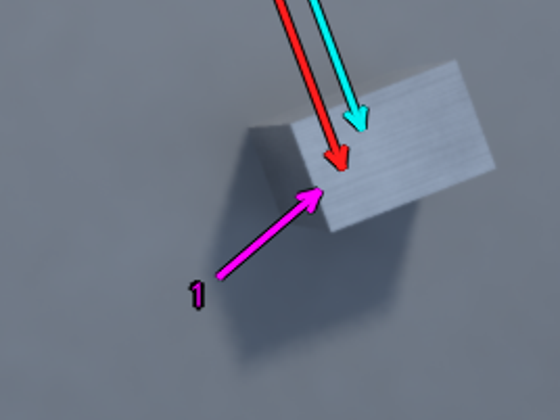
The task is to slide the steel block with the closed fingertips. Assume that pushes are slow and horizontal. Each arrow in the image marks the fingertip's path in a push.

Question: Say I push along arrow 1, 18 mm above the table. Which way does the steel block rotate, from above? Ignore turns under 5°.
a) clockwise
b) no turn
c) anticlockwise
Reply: b
